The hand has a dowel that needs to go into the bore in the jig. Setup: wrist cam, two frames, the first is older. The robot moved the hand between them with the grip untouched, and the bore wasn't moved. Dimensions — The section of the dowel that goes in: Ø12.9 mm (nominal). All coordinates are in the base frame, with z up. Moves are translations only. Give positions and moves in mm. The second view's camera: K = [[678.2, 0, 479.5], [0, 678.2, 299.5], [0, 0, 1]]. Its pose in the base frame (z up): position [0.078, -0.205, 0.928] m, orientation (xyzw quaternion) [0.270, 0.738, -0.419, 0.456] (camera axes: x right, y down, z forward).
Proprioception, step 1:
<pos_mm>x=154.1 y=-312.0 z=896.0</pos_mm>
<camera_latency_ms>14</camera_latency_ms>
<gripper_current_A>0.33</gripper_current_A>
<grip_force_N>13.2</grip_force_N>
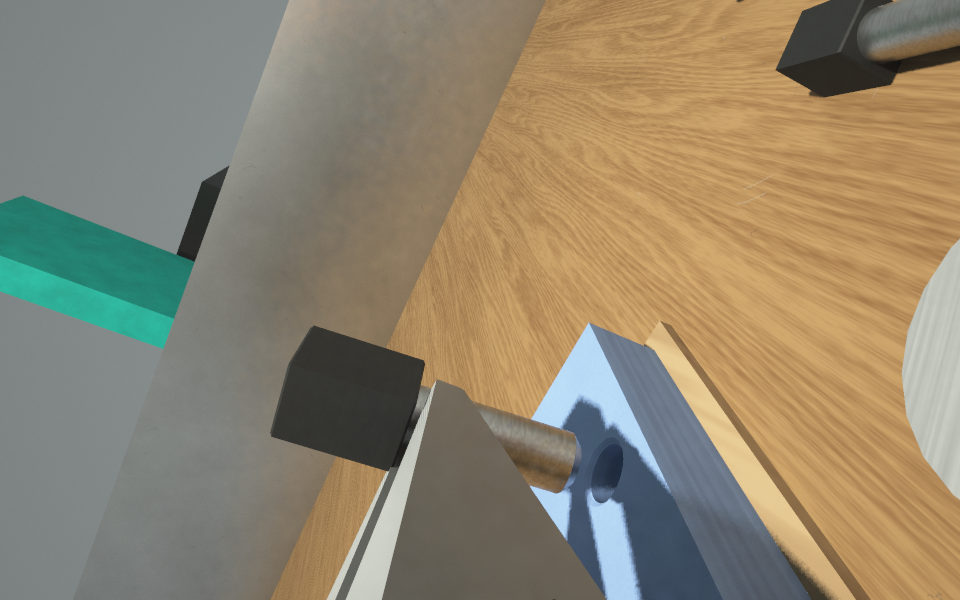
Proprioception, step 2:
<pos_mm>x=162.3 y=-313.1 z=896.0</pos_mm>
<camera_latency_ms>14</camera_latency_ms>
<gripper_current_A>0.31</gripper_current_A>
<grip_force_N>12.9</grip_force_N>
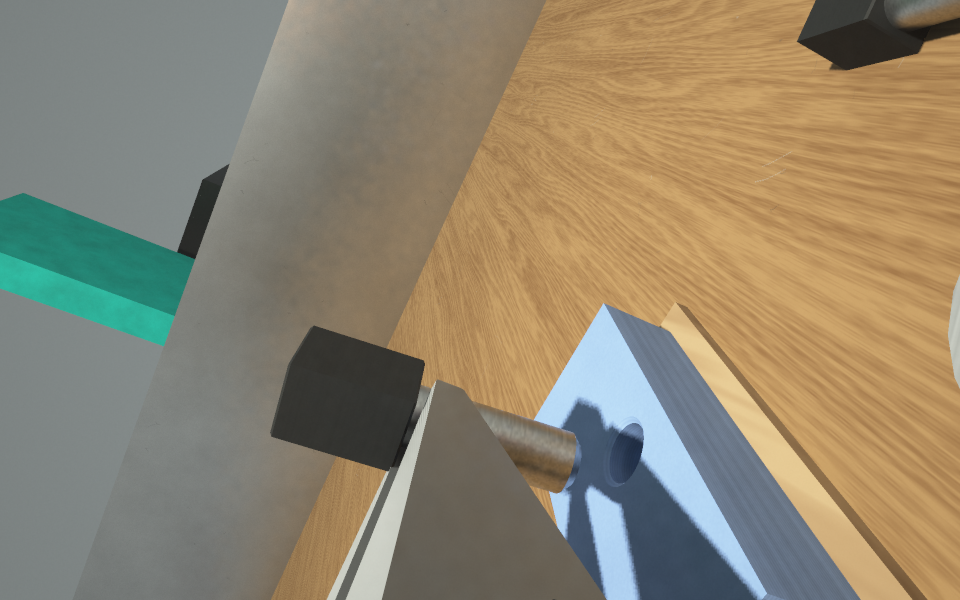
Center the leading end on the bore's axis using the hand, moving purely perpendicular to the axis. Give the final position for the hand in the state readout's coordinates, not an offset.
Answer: x=164.2 y=-326.7 z=896.0

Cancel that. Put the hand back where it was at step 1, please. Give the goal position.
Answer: x=154.1 y=-312.0 z=896.0

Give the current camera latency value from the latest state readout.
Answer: 14 ms
